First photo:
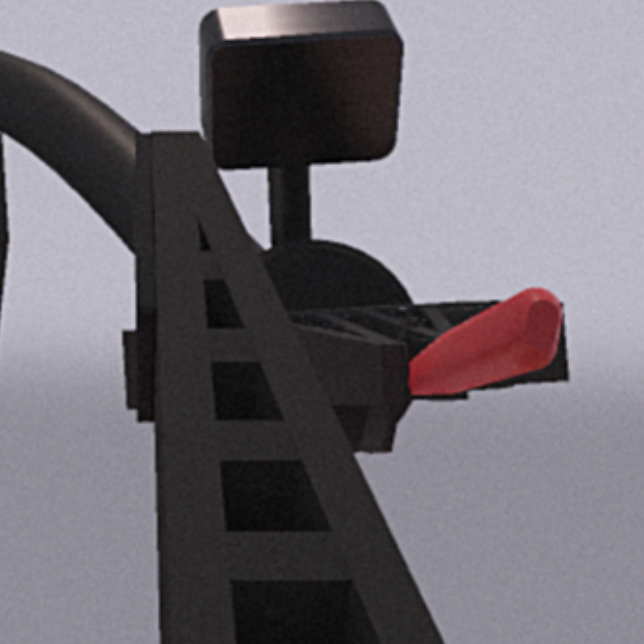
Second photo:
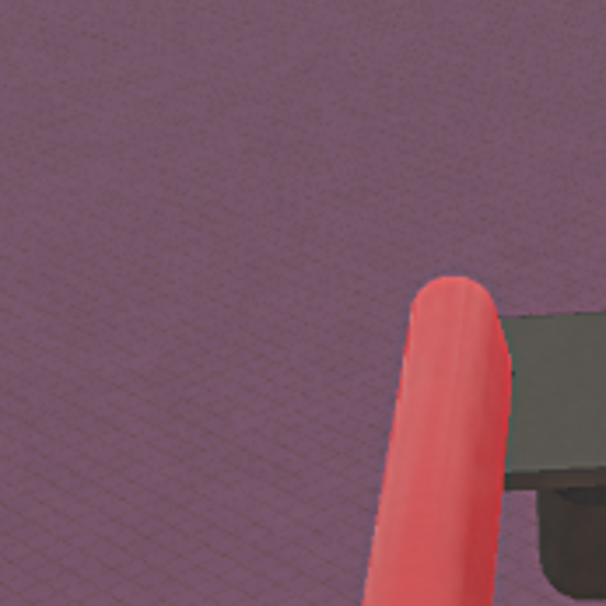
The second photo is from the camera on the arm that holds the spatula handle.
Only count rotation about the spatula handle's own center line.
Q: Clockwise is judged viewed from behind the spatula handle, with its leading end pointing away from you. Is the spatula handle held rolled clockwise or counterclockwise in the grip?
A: counterclockwise
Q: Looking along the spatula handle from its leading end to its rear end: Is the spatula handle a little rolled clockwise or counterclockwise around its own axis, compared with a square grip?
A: clockwise
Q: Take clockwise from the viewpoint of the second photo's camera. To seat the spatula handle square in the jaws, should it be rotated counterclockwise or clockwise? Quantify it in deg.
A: 17 degrees clockwise
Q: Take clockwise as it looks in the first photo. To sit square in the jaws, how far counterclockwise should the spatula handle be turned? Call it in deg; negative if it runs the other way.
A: 17
